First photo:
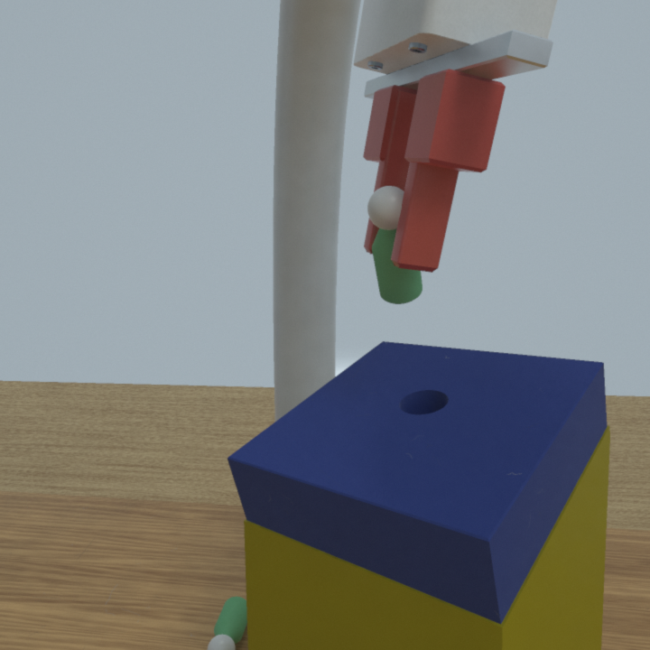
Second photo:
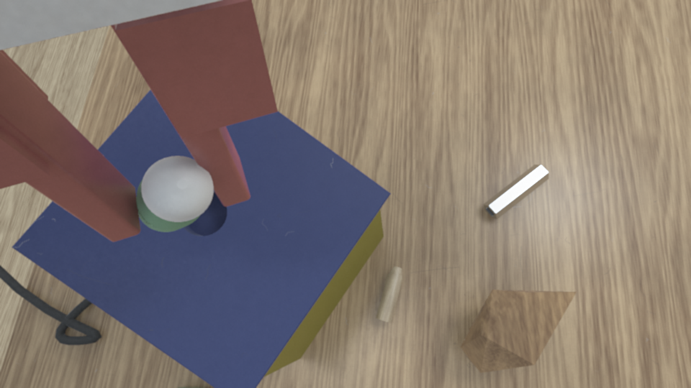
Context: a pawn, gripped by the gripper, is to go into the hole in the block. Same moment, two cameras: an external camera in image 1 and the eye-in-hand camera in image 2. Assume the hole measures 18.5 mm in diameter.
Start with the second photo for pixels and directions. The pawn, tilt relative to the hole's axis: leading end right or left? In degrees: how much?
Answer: 21 deg left

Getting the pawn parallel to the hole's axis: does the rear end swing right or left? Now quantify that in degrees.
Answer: 21 deg left

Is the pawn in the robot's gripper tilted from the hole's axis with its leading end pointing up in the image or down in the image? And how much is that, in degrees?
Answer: 1 deg down

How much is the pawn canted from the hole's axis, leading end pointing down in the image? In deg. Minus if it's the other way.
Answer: 1
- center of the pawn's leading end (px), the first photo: [401, 291]
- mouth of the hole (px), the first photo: [423, 401]
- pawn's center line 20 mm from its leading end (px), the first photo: [394, 243]
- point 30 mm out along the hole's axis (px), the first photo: [410, 328]
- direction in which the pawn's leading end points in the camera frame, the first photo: [0.19, 0.74, 0.65]
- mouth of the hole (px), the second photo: [202, 212]
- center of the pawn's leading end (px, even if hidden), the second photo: [166, 205]
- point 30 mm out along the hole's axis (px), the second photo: [181, 205]
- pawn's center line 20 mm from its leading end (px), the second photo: [173, 196]
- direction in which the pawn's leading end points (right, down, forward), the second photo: [-0.48, 0.12, 0.87]
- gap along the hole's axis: 44.6 mm
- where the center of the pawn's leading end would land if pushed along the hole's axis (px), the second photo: [203, 215]
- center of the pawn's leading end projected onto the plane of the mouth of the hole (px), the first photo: [420, 402]
